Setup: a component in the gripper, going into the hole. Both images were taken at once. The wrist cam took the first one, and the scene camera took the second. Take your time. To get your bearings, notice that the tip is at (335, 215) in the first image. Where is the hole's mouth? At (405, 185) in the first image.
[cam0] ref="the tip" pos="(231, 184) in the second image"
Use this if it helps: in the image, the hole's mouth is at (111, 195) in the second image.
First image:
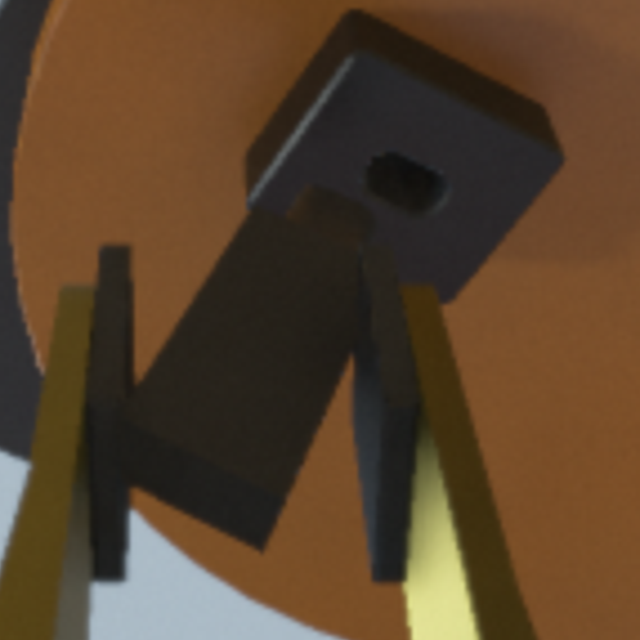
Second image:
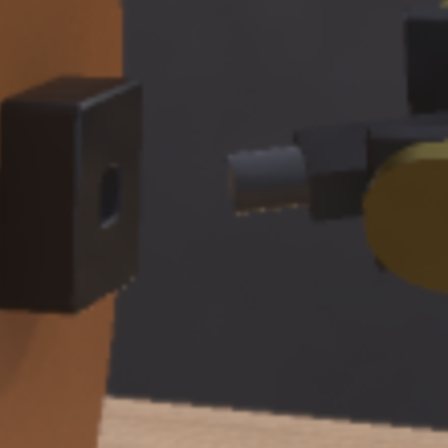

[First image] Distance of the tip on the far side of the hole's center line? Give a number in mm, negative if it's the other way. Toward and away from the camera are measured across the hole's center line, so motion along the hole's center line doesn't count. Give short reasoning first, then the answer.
The first image: tip at (335, 215), hole at (405, 185)
The second image: tip at (231, 184), hole at (111, 195)
Let g be the gap along the axis, d the offset away from the first image's camera, and s the offset to the right in the first image
s ≈ -6.1 mm
In the first image it looks 1.2 mm out along the axis: 0.57 g + 0.82 d + 0.03 s = 1.2
In the second image it looks 11.1 mm out along the axis: 0.97 g - 0.2 d - 0.16 s = 11.1
Solving: g = 9.4 mm, d = -4.9 mm
Answer: -4.9

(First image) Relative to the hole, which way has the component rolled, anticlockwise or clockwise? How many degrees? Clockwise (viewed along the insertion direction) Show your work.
Across its tip, its midline runs from (296, 197) to (376, 233)
Matched to the hole, that would run from (300, 189) to (371, 241)
So it's rolled about 15° anticlockwise
Answer: Anticlockwise, 15 degrees

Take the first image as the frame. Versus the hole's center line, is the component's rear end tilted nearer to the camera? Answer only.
Yes

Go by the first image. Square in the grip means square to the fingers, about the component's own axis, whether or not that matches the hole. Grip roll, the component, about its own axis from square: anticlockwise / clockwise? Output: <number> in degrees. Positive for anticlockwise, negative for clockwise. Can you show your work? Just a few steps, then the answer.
Across its tip, its midline runs from (296, 197) to (376, 233)
Square in the fingers, that would run from (294, 207) to (378, 223)
So it's rolled about 16° clockwise
Answer: -16
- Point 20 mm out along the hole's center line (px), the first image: (438, 337)
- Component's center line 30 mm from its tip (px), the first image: (206, 454)
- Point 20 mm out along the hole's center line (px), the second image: (326, 207)
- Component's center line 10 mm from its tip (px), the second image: (339, 171)
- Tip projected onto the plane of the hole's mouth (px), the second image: (133, 178)
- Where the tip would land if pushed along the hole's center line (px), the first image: (326, 150)
